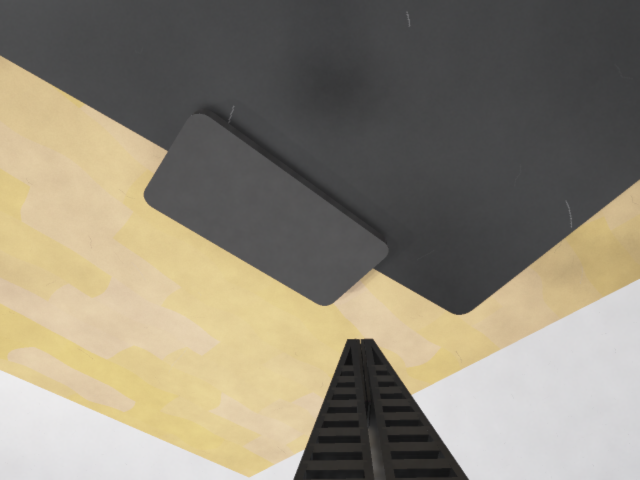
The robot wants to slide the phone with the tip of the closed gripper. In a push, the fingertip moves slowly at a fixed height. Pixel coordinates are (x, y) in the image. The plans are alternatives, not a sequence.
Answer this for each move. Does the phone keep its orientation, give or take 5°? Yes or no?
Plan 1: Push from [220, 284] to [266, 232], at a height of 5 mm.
Yes
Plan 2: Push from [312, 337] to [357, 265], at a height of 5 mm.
No
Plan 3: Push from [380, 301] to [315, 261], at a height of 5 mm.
Yes
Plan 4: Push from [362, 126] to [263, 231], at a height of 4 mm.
Yes
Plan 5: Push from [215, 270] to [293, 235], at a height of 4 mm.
No
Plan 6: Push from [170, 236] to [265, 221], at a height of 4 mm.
No
